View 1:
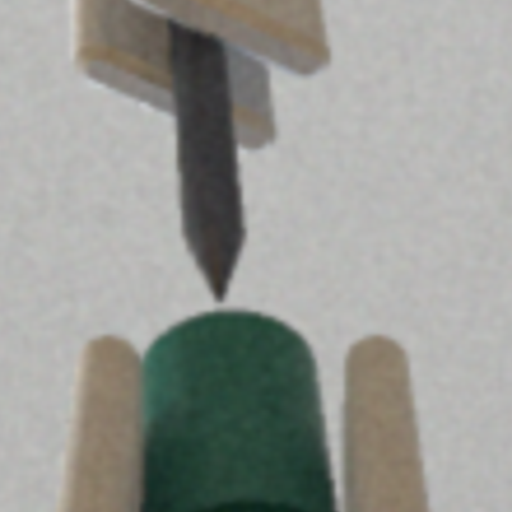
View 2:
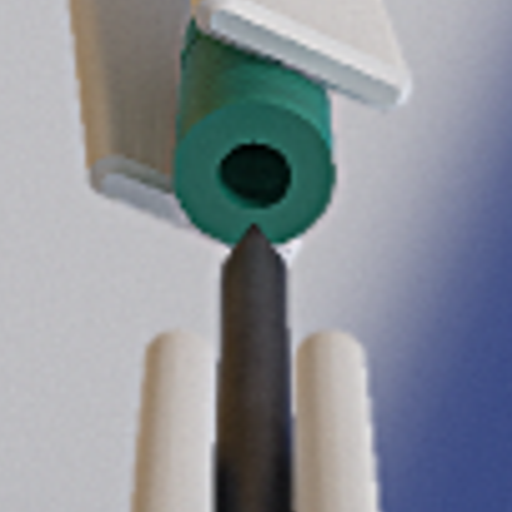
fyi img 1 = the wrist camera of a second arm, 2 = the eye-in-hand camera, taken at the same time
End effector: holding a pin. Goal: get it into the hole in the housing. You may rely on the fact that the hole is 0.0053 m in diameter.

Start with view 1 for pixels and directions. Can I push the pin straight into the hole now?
Yes. It's lined up and straight, so push it straight in.
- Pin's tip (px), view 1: (219, 298)
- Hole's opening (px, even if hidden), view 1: (227, 380)
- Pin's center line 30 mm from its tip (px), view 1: (198, 52)
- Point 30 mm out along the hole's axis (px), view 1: (204, 110)
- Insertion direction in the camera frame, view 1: [0.06, 0.49, -0.87]
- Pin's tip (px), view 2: (254, 227)
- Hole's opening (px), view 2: (254, 176)
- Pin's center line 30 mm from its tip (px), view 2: (253, 479)
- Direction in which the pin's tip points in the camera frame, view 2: [0.02, -0.31, 0.95]
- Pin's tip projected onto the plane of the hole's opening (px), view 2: (254, 175)
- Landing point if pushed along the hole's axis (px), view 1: (226, 380)
